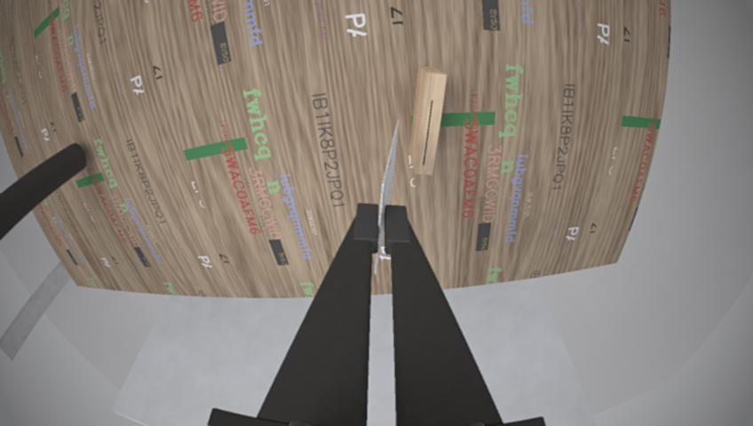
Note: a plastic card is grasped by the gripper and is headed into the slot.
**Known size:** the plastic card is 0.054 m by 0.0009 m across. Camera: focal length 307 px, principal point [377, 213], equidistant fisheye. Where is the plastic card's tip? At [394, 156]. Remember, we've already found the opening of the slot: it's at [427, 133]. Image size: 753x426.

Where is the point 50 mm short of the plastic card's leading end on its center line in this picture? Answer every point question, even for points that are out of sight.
[387, 193]
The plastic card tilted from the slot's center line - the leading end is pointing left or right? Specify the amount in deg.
right, 8°
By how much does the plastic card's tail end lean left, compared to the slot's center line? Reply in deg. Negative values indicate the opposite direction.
8
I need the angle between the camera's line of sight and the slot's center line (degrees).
19°
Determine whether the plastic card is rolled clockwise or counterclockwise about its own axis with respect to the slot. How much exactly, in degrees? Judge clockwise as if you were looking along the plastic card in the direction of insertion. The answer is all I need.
0°
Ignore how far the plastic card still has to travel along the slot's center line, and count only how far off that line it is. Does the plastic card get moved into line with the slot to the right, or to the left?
right
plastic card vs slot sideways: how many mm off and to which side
28.2 mm, left
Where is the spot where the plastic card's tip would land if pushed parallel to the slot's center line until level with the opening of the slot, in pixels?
[393, 142]
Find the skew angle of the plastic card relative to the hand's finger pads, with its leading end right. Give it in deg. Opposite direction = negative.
7
